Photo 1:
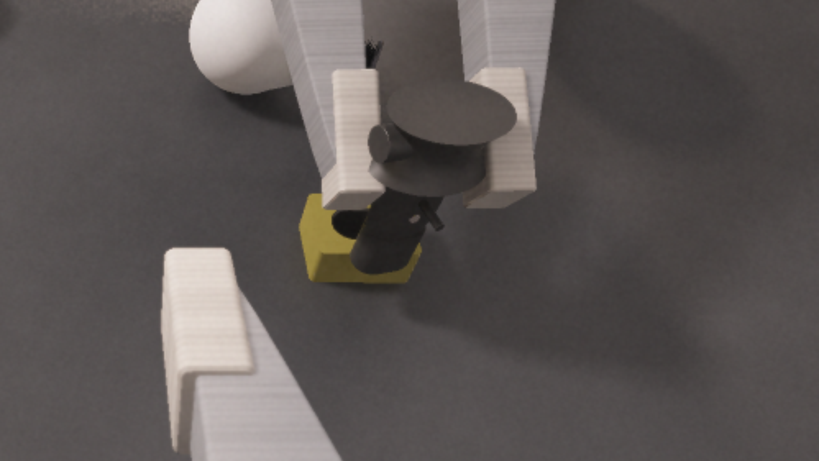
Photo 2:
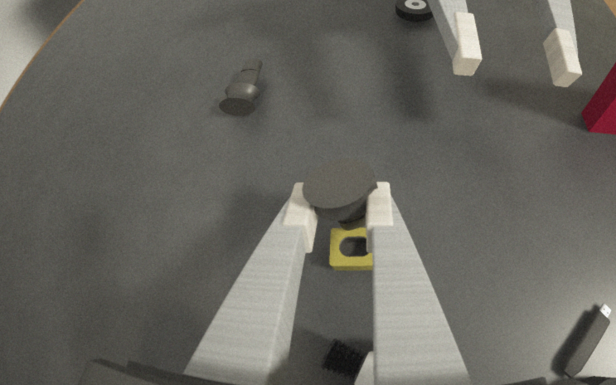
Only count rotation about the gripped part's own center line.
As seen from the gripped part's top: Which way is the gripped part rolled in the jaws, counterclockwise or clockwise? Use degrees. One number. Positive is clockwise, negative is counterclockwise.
-16
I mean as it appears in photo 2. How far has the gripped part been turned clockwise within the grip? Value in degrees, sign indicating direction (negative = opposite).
-16
